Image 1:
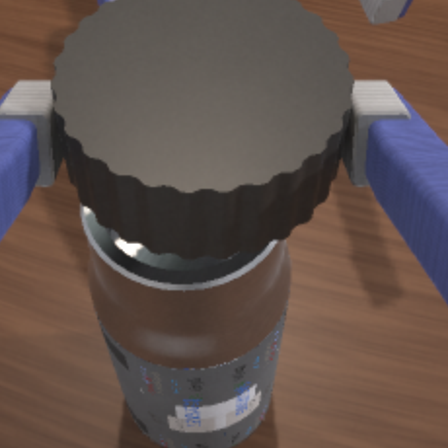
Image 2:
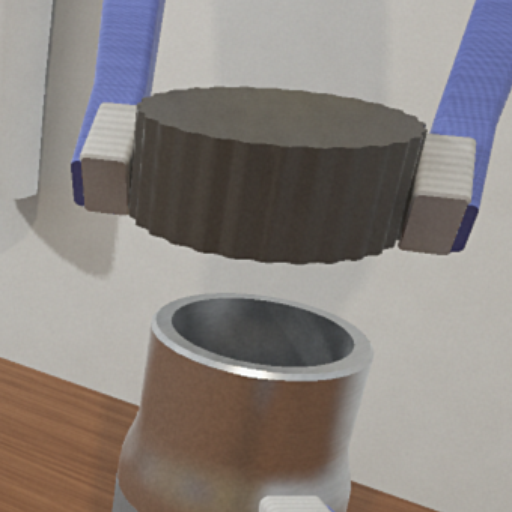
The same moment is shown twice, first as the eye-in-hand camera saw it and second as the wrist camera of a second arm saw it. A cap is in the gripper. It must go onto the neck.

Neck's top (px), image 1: (184, 194)
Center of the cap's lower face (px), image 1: (202, 142)
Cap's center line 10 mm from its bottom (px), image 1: (202, 105)
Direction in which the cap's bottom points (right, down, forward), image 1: [0.00, 0.71, 0.71]
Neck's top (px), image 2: (261, 329)
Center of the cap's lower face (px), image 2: (261, 218)
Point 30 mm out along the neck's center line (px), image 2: (293, 173)
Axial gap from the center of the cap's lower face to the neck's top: 20.8 mm
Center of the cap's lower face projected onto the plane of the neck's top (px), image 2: (241, 321)
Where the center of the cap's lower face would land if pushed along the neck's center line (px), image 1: (204, 204)

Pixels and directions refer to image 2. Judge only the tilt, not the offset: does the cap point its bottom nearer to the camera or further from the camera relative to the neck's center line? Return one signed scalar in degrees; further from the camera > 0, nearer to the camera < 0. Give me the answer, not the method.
2

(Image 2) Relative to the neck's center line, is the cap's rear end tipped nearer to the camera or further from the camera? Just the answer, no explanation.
Nearer

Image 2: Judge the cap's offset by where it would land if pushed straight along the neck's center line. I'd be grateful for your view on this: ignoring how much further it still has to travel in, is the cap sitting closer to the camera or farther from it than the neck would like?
farther

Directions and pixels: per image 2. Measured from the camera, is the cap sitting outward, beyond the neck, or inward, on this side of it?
Outward
